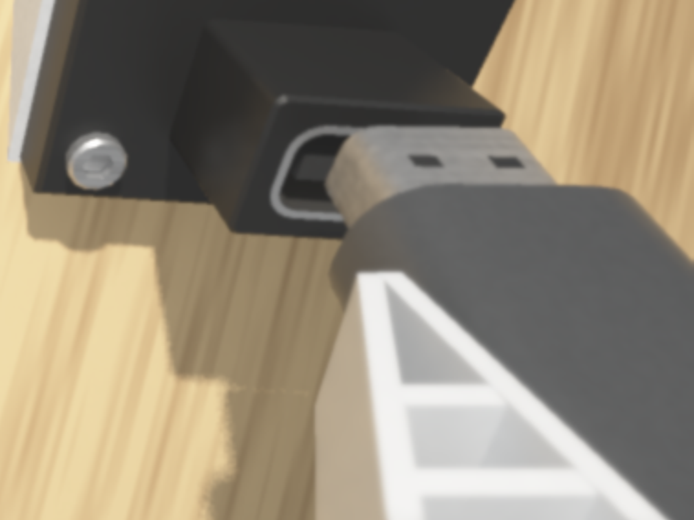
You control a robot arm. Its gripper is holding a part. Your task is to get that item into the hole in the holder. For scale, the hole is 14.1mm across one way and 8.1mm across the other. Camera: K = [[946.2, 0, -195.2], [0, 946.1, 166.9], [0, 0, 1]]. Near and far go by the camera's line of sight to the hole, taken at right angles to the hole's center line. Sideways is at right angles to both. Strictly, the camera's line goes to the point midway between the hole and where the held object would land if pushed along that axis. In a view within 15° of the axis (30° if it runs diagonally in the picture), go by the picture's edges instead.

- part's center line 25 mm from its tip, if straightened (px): [649, 379]
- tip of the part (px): [417, 162]
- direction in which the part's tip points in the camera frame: [0.03, -0.66, 0.75]
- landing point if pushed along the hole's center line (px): [384, 130]
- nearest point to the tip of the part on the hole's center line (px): [395, 209]
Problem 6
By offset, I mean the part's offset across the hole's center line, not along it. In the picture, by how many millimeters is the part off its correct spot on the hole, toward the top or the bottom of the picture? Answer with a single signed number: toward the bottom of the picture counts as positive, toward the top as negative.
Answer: -3.8 mm
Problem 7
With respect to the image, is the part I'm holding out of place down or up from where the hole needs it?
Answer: up
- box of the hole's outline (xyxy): [271, 131, 461, 219]
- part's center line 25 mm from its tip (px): [603, 426]
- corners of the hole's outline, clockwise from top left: [302, 131], [461, 142], [422, 219], [271, 209]
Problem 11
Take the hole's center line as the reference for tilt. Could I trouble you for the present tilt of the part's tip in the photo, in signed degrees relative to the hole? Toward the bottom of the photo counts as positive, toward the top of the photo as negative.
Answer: -8°
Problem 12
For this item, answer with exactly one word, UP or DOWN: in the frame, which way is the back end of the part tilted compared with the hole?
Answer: DOWN
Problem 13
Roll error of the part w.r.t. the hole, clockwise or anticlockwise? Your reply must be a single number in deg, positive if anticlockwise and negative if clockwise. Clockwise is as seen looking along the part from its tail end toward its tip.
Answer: 4
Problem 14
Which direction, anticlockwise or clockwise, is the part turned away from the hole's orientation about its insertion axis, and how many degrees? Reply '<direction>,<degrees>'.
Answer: anticlockwise,4
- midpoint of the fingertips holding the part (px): [530, 341]
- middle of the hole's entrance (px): [364, 176]
